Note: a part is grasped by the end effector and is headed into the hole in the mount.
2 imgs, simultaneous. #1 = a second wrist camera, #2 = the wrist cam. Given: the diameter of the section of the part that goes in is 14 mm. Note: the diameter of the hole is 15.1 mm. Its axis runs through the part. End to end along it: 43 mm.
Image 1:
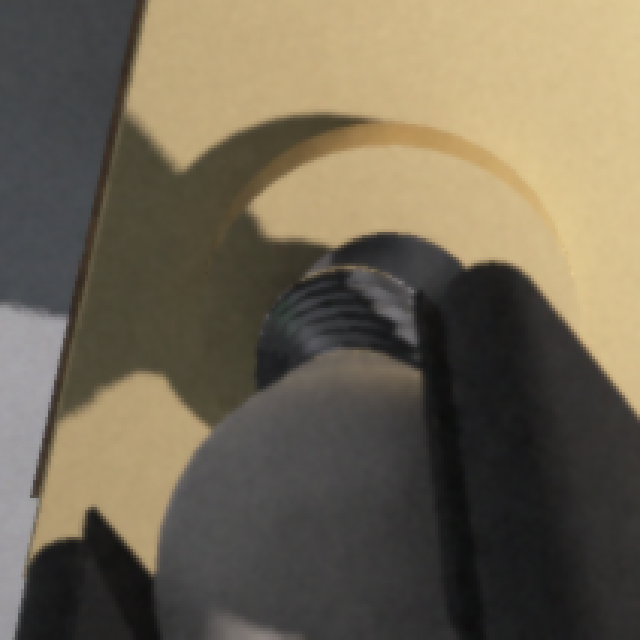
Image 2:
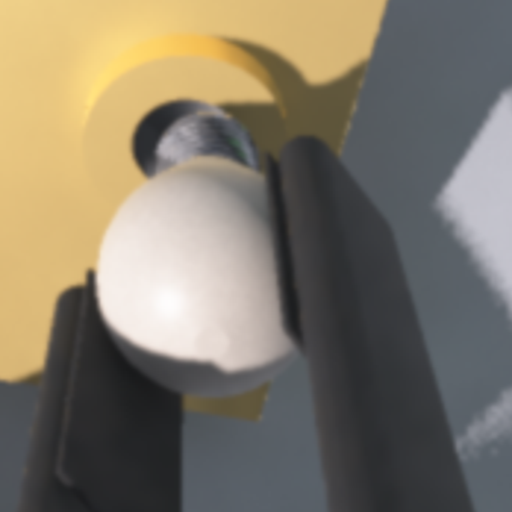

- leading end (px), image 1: (348, 346)
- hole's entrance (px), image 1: (389, 328)
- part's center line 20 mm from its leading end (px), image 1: (356, 492)
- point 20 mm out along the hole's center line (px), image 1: (397, 438)
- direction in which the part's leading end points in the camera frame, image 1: [0.02, -0.26, 0.96]
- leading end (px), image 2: (207, 155)
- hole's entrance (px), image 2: (184, 145)
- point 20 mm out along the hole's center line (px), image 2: (186, 234)
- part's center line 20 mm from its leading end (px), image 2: (209, 231)
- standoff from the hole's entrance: 0.0029 m
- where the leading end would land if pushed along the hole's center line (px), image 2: (207, 143)
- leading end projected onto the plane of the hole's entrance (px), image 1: (348, 332)
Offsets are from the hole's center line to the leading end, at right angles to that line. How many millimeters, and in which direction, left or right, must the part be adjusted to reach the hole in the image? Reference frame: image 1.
3.1 mm, right
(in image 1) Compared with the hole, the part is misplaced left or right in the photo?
Left
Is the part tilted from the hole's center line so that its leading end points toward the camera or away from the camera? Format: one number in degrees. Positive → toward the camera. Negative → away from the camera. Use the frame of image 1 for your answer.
7
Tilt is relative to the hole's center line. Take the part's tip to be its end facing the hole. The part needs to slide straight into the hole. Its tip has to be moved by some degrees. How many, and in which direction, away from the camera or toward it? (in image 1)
7 degrees, away from the camera.
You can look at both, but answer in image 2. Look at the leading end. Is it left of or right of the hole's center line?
right
